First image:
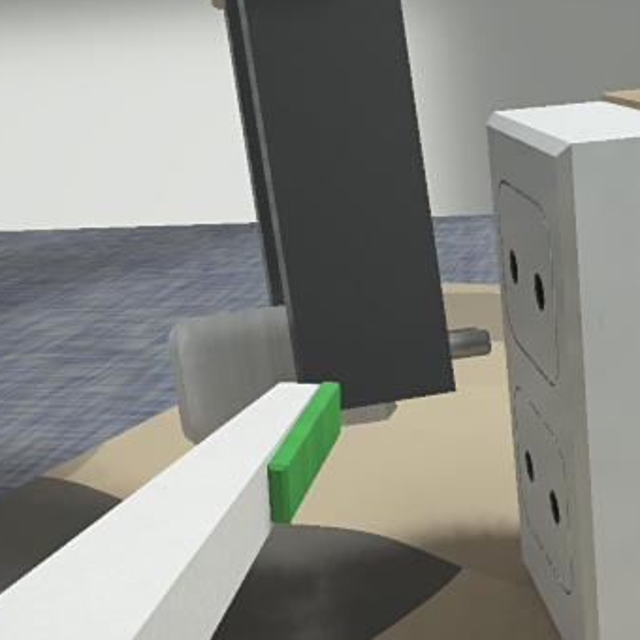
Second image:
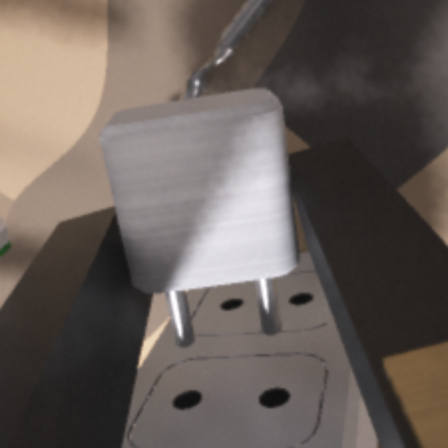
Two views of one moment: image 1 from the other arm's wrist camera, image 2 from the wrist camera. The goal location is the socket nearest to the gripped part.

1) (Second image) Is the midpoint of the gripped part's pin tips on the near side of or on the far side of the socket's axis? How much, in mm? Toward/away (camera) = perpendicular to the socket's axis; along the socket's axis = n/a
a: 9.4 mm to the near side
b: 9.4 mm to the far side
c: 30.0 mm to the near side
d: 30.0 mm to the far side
b

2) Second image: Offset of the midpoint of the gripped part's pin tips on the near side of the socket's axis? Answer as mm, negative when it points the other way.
-9.4

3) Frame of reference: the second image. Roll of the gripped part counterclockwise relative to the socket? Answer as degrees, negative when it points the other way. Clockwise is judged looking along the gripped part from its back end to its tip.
+15

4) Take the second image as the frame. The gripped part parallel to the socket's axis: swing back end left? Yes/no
yes

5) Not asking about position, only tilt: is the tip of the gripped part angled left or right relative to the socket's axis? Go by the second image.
left
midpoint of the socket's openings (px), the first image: x=526, y=278
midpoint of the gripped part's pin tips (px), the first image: x=484, y=339
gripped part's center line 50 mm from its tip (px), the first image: x=194, y=379
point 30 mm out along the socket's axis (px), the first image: x=355, y=301
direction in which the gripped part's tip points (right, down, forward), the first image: [0.98, -0.14, 0.15]
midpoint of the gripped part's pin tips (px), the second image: x=228, y=337
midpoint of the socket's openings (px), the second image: x=229, y=398
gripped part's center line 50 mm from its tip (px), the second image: x=189, y=108
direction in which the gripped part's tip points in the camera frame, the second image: [0.15, 0.92, 0.35]
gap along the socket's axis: 8.6 mm
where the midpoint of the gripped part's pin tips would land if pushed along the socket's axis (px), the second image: x=237, y=370
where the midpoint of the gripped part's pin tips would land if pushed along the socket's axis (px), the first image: x=530, y=333
